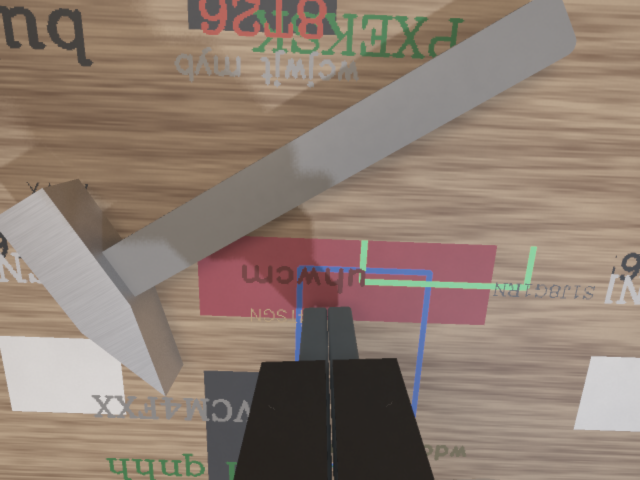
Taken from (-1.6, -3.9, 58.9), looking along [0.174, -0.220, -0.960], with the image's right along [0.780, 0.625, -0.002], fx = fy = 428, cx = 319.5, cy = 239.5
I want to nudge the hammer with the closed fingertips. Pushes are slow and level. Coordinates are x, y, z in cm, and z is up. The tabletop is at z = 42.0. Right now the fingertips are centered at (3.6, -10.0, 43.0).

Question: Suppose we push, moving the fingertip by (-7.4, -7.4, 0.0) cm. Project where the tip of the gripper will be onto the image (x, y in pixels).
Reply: (78, 343)

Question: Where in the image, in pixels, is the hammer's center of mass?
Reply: (122, 263)

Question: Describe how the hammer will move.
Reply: It slides, and turns clockwise by about 45° (seen from above).
